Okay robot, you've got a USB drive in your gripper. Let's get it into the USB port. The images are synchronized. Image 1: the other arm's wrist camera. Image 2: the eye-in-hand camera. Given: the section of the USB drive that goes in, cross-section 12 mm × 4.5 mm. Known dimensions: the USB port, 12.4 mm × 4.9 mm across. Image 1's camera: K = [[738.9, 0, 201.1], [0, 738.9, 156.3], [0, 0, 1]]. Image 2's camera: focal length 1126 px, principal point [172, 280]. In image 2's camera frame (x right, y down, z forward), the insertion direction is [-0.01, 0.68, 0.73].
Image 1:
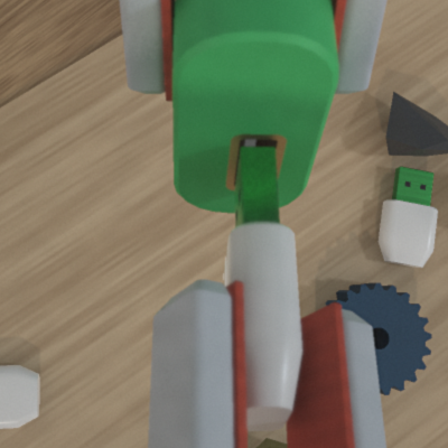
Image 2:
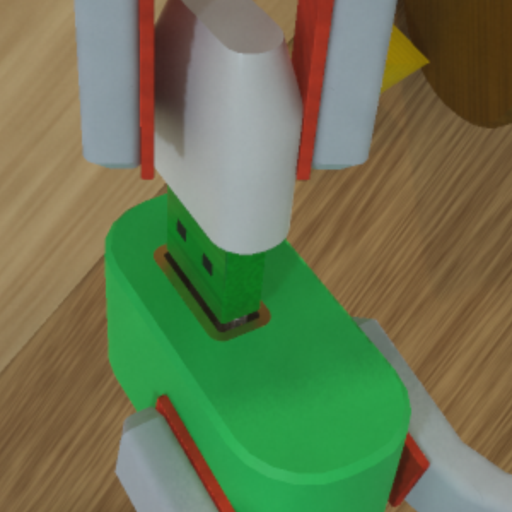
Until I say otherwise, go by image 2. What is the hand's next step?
It's lined up and straight, so push it straight in.
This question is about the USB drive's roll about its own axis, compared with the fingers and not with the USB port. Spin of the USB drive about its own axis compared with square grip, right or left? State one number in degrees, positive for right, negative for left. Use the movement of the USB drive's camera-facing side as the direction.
+27.5
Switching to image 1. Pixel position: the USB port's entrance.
[254, 164]
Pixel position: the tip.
[254, 169]
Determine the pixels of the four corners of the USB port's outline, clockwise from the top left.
[239, 138], [278, 139], [268, 187], [233, 186]
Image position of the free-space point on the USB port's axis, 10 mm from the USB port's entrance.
[257, 231]
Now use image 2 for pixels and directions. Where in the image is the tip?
[212, 279]
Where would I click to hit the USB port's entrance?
[210, 284]
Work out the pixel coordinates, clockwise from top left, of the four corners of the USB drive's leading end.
[165, 249], [202, 235], [260, 310], [221, 326]
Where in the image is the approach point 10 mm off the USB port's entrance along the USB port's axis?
[214, 214]
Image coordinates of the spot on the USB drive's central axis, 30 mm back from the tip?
[226, 32]
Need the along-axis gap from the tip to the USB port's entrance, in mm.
0.8 mm
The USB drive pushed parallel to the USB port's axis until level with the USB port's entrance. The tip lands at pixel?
[211, 284]
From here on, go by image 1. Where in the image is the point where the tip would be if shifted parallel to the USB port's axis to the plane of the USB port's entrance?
[253, 164]
